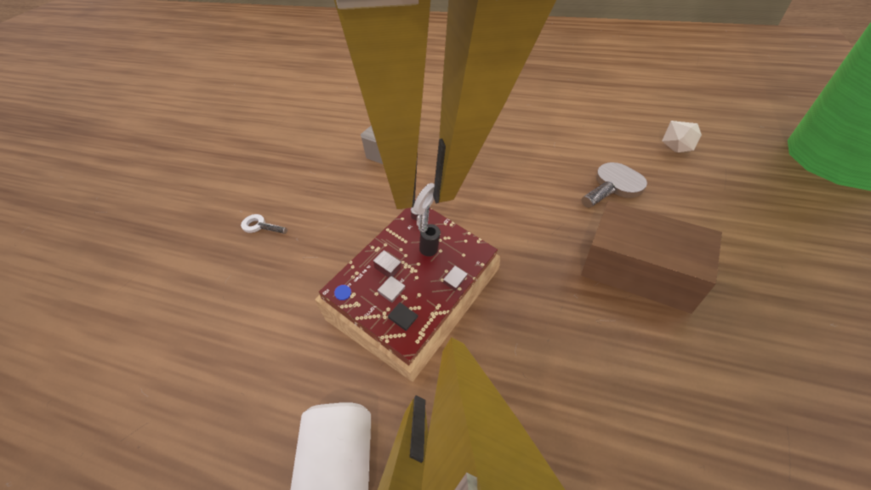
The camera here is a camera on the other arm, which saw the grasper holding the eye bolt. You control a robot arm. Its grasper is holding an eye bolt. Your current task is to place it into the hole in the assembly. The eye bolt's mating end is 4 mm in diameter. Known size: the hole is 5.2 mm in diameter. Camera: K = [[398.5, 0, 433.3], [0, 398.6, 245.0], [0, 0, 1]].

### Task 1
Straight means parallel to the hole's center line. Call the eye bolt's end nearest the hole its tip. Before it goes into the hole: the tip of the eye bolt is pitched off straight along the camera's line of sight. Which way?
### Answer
Away from the lens
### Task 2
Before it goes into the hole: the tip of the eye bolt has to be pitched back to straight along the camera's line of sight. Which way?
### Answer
Toward the lens
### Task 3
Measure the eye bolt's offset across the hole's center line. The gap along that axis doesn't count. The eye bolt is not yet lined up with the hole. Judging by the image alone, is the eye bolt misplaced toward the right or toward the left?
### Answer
Toward the left
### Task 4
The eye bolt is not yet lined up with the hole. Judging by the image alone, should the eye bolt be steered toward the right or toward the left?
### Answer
Toward the right
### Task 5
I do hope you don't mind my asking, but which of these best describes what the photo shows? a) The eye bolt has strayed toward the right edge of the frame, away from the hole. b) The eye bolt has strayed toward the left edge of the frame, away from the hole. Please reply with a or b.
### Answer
b
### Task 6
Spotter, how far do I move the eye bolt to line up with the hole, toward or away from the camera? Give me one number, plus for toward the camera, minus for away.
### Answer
-1.4 mm
